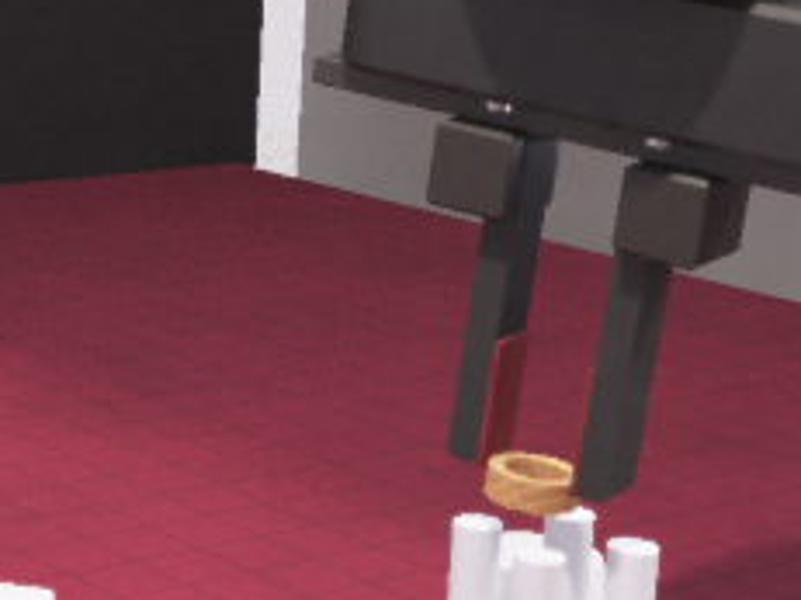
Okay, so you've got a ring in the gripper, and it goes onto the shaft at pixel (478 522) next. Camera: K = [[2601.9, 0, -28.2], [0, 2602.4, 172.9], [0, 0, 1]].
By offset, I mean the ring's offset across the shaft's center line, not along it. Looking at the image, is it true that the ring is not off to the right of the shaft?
No

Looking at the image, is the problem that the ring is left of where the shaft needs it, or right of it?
It's right of it.

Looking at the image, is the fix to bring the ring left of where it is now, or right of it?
The fix is to bring it left.

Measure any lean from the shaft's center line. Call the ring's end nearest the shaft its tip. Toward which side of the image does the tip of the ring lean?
Left

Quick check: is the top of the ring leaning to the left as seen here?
No.

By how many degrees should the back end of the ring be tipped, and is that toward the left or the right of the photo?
5°, toward the left.
